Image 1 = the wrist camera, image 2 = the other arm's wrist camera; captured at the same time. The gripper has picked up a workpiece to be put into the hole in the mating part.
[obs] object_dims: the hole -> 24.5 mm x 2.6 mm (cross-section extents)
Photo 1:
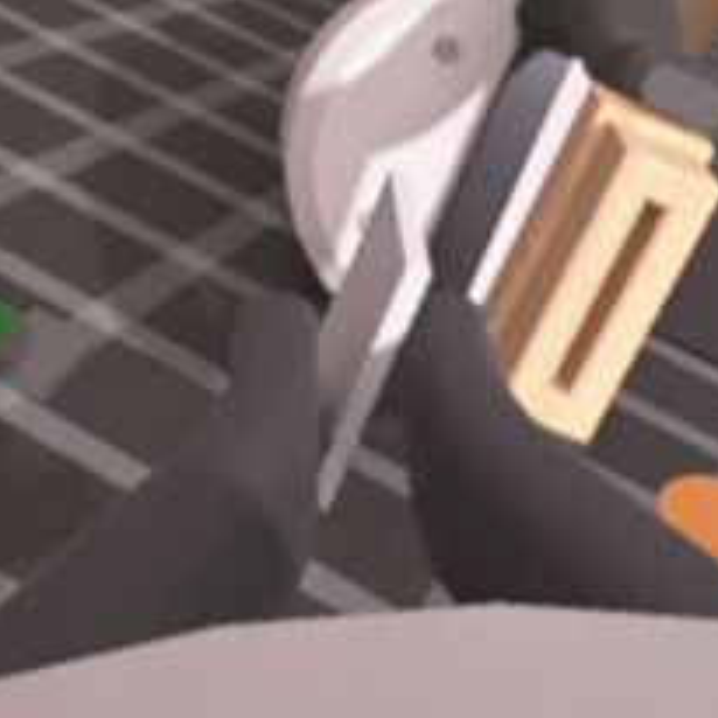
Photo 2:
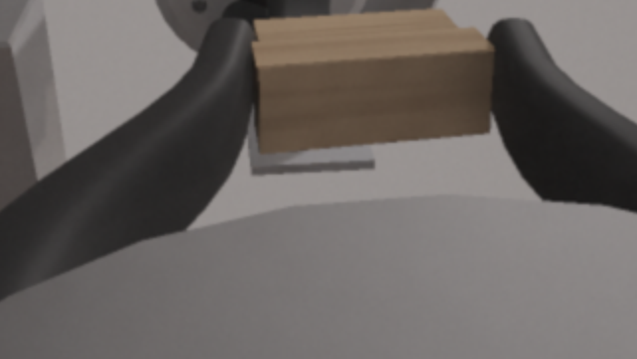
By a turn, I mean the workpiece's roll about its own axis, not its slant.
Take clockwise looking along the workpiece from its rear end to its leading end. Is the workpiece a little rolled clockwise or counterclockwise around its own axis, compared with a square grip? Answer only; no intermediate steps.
clockwise
